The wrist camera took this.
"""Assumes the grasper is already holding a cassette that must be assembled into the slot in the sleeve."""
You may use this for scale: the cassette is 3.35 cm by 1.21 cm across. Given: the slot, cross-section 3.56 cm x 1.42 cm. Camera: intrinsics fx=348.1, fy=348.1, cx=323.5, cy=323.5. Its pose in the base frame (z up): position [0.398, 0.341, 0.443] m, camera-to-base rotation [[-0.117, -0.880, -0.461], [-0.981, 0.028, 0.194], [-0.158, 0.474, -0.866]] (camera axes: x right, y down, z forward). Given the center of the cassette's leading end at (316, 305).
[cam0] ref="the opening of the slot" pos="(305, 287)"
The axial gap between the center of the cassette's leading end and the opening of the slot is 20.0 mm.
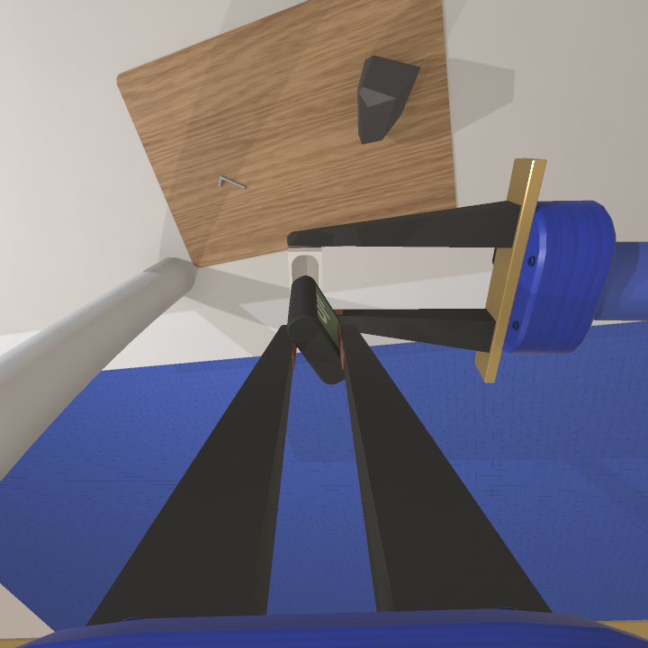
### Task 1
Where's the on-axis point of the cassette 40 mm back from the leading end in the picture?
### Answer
(318, 346)
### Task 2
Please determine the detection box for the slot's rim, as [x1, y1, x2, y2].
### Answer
[291, 254, 319, 316]
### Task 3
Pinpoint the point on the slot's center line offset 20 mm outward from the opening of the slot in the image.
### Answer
(305, 301)
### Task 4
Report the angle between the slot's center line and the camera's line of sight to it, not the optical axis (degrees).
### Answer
20.9 degrees
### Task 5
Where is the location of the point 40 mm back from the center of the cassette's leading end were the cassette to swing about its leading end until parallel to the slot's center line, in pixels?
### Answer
(318, 346)
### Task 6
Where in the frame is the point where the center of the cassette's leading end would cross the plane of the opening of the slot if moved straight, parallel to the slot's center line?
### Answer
(315, 290)
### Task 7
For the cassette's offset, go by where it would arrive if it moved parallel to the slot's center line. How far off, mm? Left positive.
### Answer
-5.1 mm
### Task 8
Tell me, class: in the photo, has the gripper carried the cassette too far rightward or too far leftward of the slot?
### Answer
It has carried it too far rightward.
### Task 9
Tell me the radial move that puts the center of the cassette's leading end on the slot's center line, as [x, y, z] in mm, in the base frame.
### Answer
[2.5, 4.8, 1.0]
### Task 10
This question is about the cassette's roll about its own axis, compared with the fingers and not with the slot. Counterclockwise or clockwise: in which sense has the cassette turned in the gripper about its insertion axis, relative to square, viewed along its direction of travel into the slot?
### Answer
Counterclockwise
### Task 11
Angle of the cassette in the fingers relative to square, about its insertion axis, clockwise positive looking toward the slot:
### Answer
-30.2°
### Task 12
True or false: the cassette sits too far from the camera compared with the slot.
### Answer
True
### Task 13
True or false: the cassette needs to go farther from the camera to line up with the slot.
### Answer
False
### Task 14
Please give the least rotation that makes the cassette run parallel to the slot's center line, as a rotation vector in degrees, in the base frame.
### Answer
[0, 0, 0]
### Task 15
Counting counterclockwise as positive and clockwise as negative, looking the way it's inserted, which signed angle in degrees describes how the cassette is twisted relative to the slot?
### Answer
30.3°
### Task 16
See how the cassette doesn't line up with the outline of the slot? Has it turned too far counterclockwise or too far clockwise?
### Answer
counterclockwise
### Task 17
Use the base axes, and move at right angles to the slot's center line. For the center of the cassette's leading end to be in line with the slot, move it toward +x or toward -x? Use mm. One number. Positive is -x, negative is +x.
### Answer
-2.5
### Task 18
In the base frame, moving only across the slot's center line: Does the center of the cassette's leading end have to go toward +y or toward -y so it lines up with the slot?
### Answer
+y
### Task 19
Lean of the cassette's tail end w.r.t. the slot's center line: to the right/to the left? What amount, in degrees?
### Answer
0.0 degrees
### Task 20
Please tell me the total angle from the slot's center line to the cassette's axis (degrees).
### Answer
0.0 degrees
